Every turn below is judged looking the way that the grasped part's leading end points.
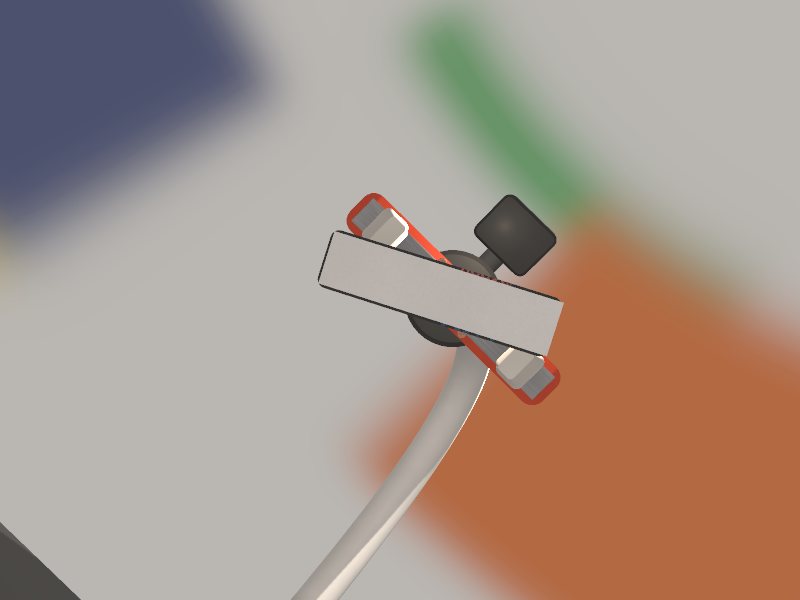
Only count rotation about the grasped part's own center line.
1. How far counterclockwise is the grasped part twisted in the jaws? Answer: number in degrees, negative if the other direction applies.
-27
